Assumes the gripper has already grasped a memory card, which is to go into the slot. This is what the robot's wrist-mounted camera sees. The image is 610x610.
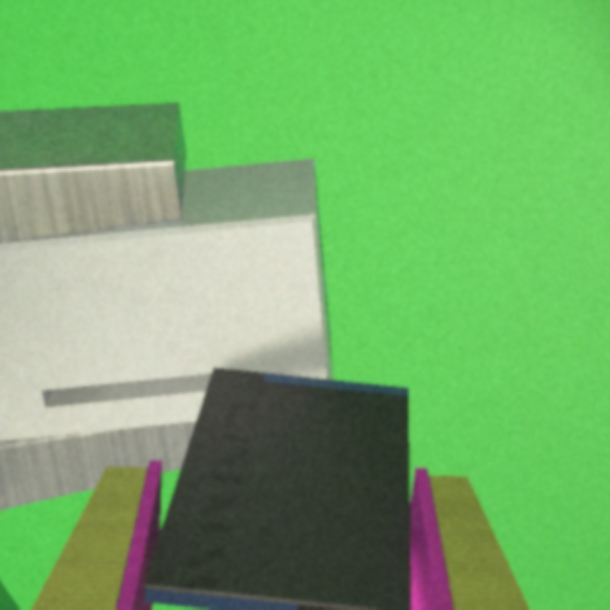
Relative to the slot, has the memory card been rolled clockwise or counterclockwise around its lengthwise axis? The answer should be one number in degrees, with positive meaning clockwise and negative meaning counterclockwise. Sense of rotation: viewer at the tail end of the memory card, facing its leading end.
+9
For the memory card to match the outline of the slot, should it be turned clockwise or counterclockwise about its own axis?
Counterclockwise
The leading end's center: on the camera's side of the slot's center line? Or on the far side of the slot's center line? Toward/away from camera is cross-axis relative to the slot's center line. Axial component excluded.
Camera's side
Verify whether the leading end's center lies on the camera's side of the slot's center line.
Yes
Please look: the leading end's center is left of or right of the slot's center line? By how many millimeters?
Right, 20.2 mm
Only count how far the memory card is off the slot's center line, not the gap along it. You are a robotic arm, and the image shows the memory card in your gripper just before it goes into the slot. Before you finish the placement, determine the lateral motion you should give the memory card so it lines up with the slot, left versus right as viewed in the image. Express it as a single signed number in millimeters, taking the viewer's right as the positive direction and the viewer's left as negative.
-20.2 mm
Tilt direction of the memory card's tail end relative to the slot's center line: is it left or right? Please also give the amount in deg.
Left, 6°
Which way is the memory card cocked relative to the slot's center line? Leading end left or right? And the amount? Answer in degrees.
Right, 6°
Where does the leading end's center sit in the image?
(310, 383)
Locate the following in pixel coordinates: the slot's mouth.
(143, 388)
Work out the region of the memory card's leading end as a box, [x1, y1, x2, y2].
[212, 366, 408, 400]
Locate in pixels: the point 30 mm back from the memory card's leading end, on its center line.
(279, 590)
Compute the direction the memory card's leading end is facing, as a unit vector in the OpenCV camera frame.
[0.04, -0.30, 0.95]
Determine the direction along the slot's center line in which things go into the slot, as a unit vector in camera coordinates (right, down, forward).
[-0.07, -0.29, 0.95]
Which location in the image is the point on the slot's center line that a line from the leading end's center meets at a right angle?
(141, 397)
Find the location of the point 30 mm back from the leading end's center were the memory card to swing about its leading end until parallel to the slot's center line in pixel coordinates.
(313, 587)
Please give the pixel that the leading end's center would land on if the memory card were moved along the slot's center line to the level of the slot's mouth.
(310, 375)
